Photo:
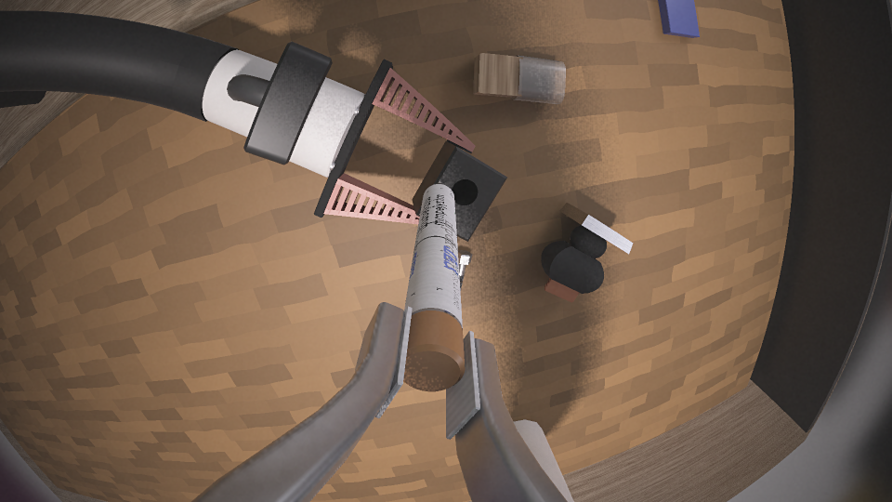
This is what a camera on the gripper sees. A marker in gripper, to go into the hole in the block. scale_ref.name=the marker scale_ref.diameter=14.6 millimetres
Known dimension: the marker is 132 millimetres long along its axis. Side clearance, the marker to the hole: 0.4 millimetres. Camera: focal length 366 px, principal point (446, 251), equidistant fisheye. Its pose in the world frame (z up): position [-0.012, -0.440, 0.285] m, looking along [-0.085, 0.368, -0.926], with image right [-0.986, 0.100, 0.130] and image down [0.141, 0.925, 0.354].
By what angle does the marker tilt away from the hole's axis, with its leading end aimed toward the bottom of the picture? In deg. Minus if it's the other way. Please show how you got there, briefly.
Leading end at (439, 183)
50 mm back along its center line: (437, 219)
If it were straight, that would be at (456, 207)
The difference has a component of 11.9 px toward the bottom of the picture
At about 2.4 px/mm, that's 11.9 / 2.4 = 5.0 mm
Its rear end leans asin(5.0 / 50) = 6° that way, so its leading end points toward the top of the picture
Answer: -6
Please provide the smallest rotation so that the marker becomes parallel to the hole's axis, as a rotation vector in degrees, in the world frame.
[5, -9, 0]
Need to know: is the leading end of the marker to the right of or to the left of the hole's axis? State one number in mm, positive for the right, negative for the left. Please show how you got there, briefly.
Leading end at (439, 183), hole at (464, 192)
Gap along the axis ≈ 9.9 mm
Pushed straight in, it lands at (437, 179)
Its miss has a component of 27.6 px to the left
Scale that way ≈ 1.76 px/mm
Offset = 27.6 / 1.76 = 15.7 mm
Answer: -15.7
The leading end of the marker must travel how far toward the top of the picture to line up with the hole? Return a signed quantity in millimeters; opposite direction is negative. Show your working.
Leading end at (439, 183), hole at (464, 192)
Gap along the axis ≈ 9.9 mm
Pushed straight in, it lands at (437, 179)
Its miss has a component of 13.8 px toward the top of the picture
Scale that way ≈ 1.74 px/mm
Offset = 13.8 / 1.74 = 7.9 mm
Answer: -7.9
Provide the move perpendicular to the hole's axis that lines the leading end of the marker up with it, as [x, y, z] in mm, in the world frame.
[-14.8, 9.4, -0.5]
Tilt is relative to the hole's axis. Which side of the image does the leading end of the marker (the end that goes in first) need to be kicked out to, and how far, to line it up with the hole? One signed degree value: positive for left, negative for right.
9°
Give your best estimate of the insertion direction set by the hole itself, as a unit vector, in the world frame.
[0.02, -0.02, -1.00]
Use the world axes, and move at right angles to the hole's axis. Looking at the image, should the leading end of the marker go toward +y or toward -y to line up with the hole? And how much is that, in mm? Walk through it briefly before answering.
Move to the right ≈ 15.7 mm, along [-0.99, 0.10, -0.02]
Move toward the bottom of the picture ≈ 7.9 mm, along [0.10, 0.99, -0.02]
y: 15.7 × 0.1 + 7.9 × 0.99 = 9.4 mm
Answer: 9.4 mm +y
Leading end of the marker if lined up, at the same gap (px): (468, 196)
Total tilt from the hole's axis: 10°
